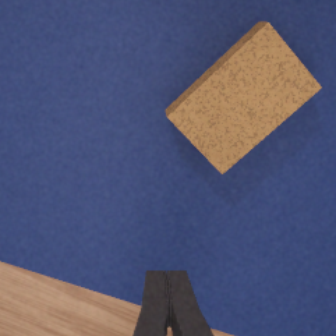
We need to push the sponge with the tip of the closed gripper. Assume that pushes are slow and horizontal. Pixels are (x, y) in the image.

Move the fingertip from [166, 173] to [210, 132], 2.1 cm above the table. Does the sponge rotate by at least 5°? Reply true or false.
false
